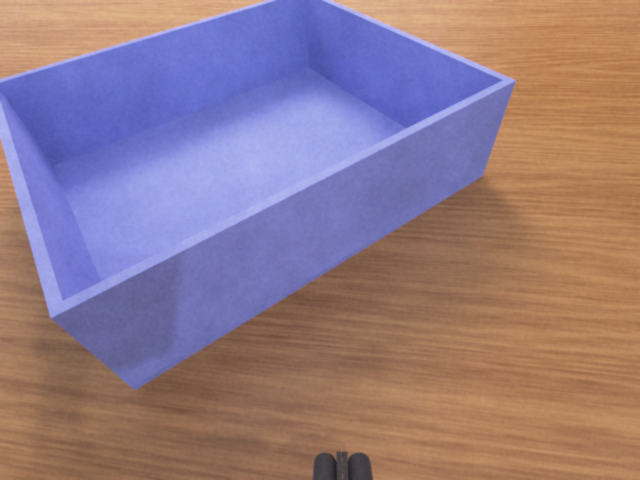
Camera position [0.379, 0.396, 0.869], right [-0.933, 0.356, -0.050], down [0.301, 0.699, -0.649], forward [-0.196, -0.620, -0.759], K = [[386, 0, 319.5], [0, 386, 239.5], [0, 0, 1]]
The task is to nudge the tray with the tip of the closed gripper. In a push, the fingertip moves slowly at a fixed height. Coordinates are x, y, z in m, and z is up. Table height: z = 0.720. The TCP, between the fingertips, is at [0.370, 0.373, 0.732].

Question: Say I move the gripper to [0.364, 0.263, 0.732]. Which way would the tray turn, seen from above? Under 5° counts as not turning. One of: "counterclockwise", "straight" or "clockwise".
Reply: straight
